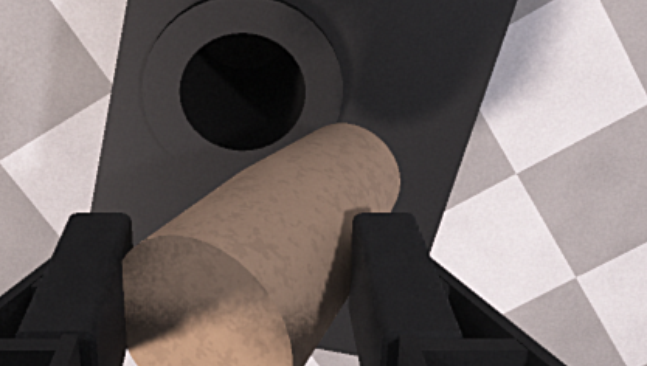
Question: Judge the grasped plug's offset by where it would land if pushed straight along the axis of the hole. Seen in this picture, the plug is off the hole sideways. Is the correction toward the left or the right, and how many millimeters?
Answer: Toward the left, 16.0 mm
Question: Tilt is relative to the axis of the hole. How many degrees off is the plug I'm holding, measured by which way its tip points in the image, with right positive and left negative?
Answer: 27.6°
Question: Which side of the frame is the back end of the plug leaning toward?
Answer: Left
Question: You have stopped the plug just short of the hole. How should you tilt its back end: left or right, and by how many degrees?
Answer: Right, 27.6°
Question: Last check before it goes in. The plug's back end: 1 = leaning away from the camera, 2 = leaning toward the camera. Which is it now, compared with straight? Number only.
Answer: 2
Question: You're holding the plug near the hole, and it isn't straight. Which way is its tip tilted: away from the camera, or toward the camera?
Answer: away
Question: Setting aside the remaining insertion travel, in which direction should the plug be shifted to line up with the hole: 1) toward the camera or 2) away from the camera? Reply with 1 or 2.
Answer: 1
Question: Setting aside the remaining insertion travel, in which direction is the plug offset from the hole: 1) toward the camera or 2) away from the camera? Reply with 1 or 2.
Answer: 2
